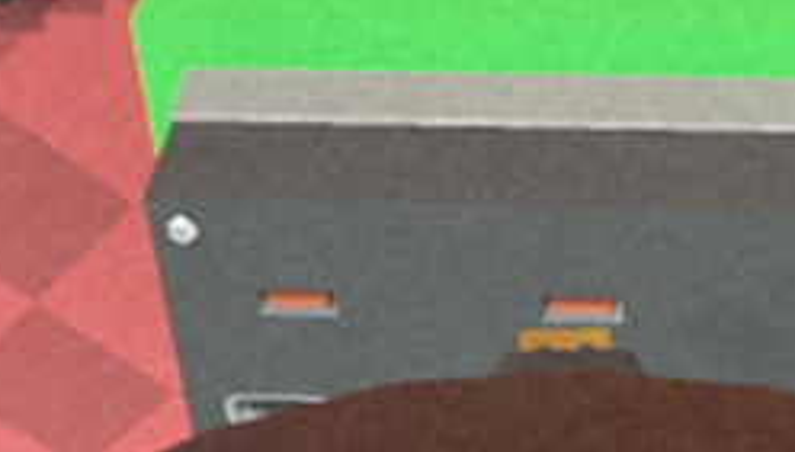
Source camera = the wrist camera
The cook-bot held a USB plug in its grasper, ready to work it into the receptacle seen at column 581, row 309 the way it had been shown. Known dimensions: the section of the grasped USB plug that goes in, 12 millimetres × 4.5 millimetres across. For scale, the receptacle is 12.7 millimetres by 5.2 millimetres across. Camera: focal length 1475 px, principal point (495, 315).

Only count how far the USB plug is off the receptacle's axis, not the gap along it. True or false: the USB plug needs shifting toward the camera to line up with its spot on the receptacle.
False
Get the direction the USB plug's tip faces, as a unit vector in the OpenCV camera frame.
[-0.01, -0.39, 0.92]
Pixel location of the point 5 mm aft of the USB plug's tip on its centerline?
(565, 360)
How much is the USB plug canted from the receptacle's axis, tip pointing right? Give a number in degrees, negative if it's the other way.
-4
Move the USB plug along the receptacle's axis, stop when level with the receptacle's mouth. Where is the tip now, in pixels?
(565, 199)
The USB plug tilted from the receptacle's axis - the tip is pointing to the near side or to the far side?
Far side
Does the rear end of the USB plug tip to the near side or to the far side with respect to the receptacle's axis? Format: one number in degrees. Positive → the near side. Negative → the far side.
18
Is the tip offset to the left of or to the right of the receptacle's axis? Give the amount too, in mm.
2.6 mm left
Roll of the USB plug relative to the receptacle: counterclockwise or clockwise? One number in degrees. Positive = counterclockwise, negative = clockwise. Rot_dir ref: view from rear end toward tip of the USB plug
1
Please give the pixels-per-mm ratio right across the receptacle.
6.3
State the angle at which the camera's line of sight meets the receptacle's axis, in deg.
41
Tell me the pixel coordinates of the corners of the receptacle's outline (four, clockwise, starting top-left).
(541, 296), (622, 298), (620, 323), (541, 321)
